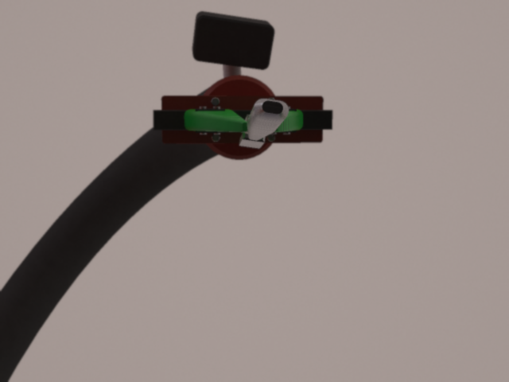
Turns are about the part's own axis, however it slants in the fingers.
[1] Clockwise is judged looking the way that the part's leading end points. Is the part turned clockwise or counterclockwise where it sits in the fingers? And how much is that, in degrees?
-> Counterclockwise, 8 degrees

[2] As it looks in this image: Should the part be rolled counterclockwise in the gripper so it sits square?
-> Yes

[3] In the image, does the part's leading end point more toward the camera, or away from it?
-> Toward
